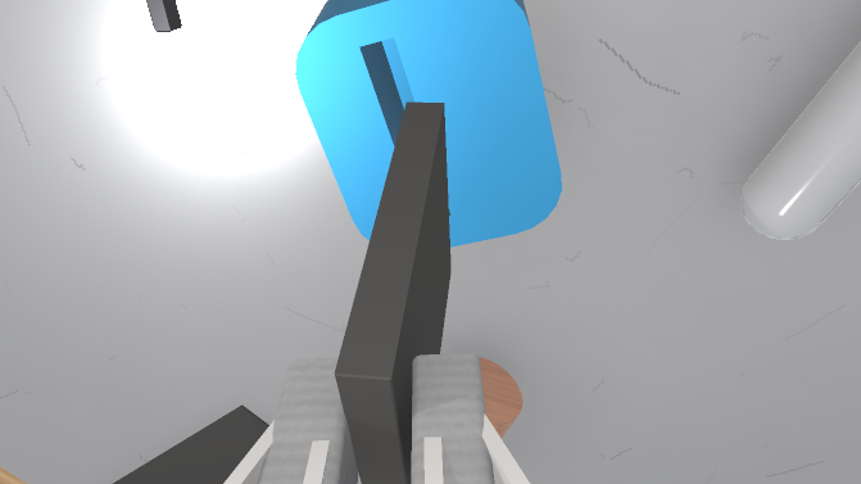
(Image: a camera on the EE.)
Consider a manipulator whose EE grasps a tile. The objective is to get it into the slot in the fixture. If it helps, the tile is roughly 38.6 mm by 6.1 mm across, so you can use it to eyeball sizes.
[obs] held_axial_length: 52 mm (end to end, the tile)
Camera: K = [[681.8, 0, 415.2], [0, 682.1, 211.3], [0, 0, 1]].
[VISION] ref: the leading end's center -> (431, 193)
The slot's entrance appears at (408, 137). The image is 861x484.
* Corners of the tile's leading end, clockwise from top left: (406, 101), (444, 102), (451, 269), (420, 267)
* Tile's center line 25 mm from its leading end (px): (411, 301)
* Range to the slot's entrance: 13.3 cm
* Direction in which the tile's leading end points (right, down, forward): [0.14, -0.67, 0.73]
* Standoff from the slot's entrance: 15.0 mm
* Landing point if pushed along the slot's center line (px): (434, 154)
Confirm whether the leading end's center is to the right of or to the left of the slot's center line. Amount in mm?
5.4 mm right
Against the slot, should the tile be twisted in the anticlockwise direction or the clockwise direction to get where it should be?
anticlockwise
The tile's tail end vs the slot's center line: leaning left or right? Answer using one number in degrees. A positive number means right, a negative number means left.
-4
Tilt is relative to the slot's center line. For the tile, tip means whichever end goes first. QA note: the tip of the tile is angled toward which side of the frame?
Right
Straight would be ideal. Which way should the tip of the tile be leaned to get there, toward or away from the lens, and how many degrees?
Away from the lens, 10°
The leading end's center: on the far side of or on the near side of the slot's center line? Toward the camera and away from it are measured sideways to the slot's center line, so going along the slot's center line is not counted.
Far side
